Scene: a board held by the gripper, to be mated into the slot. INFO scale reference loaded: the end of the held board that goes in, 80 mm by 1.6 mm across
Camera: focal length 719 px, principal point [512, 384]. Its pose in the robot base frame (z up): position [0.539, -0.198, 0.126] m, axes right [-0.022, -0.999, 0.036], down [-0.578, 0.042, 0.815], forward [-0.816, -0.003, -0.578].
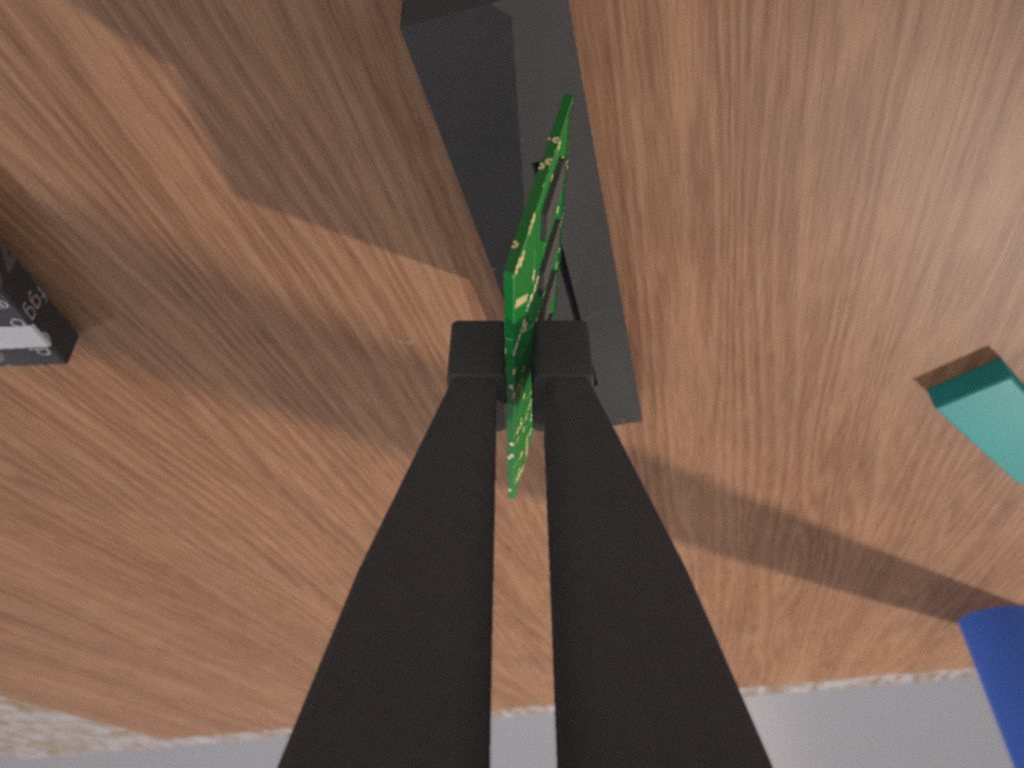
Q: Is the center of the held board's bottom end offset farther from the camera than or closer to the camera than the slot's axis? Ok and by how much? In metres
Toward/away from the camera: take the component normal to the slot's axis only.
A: 0.020 m closer
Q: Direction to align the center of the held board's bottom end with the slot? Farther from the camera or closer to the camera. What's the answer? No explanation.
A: farther
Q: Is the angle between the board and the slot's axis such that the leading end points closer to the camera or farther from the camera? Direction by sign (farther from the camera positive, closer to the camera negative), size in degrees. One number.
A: -1
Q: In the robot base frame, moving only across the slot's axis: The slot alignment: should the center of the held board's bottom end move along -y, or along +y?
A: -y
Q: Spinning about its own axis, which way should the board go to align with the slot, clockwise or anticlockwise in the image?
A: It should go anticlockwise.
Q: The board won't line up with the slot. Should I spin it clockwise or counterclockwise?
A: Spin it 14° counterclockwise.
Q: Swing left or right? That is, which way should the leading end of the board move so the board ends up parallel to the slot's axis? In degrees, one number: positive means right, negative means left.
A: -17
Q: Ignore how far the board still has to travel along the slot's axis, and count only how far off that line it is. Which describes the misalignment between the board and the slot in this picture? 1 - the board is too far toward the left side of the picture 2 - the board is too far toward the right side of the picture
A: 1
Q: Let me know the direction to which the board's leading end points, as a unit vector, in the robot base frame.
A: [0.05, -0.28, -0.96]
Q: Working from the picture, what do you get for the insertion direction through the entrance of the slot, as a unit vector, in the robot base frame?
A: [0.00, 0.00, -1.00]
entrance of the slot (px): [570, 294]
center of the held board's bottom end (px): [557, 255]
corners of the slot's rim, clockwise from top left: [532, 169], [542, 167], [597, 382], [590, 383]
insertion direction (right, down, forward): [-0.04, -0.82, 0.58]
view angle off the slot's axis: 48 degrees
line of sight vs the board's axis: 49 degrees
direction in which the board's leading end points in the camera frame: [0.25, -0.82, 0.51]
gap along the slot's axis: 0.007 m
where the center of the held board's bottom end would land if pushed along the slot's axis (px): [554, 234]
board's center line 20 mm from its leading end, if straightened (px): [564, 327]
